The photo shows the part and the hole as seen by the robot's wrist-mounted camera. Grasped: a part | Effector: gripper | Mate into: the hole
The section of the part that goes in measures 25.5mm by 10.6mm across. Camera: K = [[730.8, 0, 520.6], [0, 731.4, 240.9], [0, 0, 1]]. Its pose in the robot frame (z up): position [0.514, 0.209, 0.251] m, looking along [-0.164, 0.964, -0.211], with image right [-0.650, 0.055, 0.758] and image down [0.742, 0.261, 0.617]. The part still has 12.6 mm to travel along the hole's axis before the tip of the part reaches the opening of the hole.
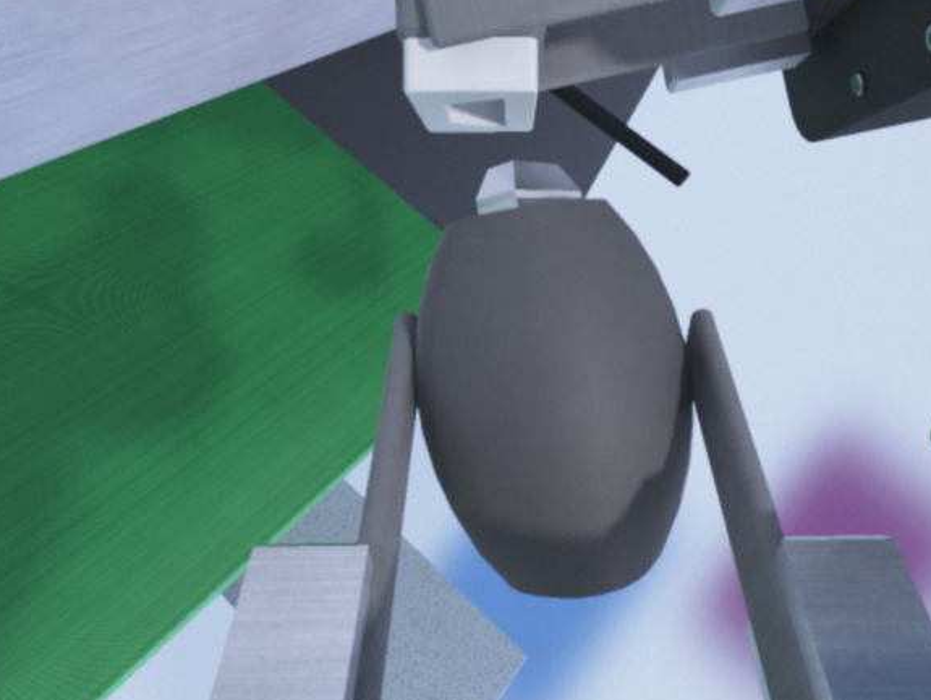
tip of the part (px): (519, 166)
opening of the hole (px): (476, 114)
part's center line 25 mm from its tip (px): (542, 302)
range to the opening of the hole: 15.0 cm
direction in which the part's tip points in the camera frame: [-0.16, -0.99, 0.03]
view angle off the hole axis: 78.2°
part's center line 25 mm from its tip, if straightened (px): (521, 304)
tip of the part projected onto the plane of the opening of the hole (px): (519, 97)
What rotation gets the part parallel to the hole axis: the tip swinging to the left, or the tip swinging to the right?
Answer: right
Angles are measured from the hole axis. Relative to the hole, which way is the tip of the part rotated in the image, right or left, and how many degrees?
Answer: Left, 8.9 degrees
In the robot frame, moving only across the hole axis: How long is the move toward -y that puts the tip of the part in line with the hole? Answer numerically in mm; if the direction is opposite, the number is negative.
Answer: -13
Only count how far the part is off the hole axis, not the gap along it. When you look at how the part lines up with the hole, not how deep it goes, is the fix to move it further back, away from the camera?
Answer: Yes
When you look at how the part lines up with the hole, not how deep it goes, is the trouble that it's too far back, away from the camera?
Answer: No
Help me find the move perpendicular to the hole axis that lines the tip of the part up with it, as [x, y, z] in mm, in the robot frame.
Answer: [3.8, 13.3, -9.3]
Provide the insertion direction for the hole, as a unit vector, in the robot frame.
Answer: [-0.74, -0.23, -0.63]
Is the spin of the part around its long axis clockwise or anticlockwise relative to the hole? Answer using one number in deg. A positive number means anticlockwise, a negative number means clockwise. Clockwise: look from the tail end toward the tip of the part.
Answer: 30.2
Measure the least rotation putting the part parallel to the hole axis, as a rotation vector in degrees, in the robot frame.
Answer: [-1, 9, -2]
